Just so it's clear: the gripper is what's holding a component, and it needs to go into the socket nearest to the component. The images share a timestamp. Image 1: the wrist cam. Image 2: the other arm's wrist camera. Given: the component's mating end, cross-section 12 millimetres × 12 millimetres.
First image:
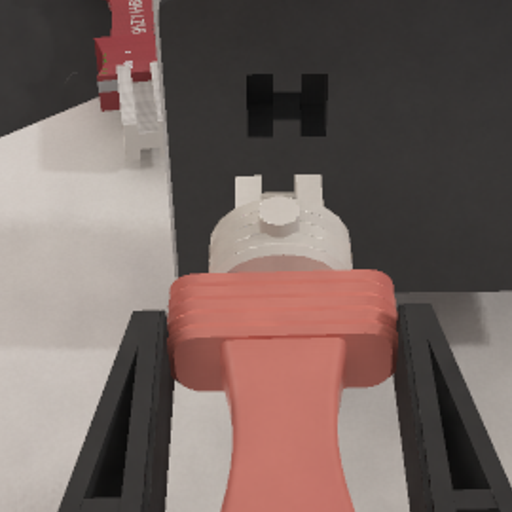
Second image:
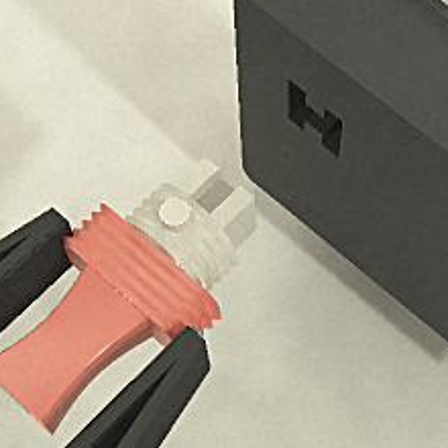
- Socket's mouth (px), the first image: (287,106)
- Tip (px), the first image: (278,204)
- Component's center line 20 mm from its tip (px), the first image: (281,313)
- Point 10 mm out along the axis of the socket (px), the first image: (288,147)
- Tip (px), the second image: (231,192)
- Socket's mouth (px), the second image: (314,119)
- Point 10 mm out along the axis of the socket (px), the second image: (276,156)
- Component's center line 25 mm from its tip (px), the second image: (132,288)
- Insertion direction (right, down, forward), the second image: [0.68, -0.69, 0.24]
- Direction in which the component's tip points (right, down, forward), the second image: [0.68, -0.69, 0.24]
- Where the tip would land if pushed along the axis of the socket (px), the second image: (306,120)
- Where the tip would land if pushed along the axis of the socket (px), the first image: (276,117)
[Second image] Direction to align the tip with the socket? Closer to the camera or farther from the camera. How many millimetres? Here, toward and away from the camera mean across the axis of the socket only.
2.7 mm closer
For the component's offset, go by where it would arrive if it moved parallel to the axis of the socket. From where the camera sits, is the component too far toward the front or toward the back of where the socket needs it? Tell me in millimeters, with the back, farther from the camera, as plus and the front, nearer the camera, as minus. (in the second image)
+2.7 mm
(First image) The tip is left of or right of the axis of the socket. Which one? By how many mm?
1.7 mm left
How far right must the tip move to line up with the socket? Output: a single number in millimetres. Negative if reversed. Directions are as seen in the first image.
1.7
